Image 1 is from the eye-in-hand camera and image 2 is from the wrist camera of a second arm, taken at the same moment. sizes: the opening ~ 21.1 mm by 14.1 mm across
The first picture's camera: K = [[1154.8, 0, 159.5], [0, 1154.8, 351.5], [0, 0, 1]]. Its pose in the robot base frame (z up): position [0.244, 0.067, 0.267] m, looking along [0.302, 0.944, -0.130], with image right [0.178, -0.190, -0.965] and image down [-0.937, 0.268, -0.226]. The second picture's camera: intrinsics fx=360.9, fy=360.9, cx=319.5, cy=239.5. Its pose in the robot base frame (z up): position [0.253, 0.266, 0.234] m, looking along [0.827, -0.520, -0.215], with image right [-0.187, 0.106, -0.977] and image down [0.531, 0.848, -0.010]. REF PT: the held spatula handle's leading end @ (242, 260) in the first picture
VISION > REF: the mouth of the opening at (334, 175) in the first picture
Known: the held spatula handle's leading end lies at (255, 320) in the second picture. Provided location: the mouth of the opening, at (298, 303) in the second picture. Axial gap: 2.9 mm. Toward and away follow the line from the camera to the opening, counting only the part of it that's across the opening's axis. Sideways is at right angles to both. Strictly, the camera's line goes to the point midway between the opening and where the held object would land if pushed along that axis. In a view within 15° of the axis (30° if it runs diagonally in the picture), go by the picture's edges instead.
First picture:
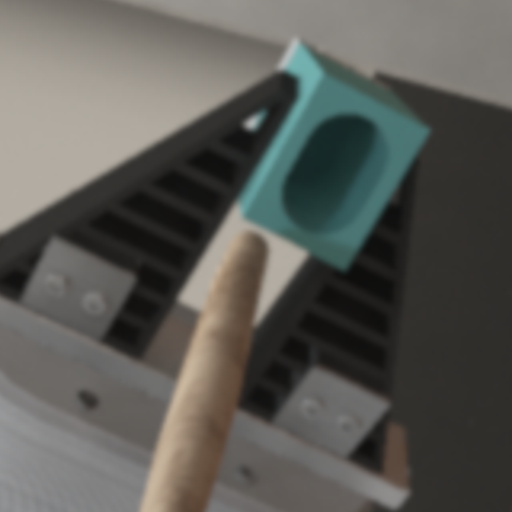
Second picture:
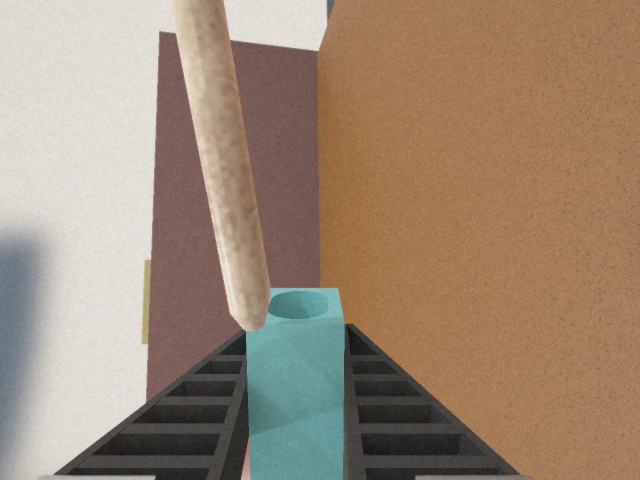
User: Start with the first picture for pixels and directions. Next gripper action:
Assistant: Swing the held spatula handle's back end 9° right, pivoting on its leading end. Turn it 4° clockwise, as seen from its back end. Shift the held spatula handle 18.9 mm right and 7.6 mm toward the camera. Then slide it straight in.
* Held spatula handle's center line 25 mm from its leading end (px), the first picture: (226, 317)
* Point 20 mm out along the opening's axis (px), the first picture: (352, 207)
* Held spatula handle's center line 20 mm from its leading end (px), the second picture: (236, 214)
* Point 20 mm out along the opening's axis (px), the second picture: (298, 219)
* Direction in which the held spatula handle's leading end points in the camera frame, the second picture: [0.12, 0.97, 0.23]
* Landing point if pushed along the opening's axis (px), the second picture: (255, 335)
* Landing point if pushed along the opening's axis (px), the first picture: (241, 255)
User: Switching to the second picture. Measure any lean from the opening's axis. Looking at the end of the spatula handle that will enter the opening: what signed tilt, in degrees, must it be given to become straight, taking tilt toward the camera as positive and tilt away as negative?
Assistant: 5°
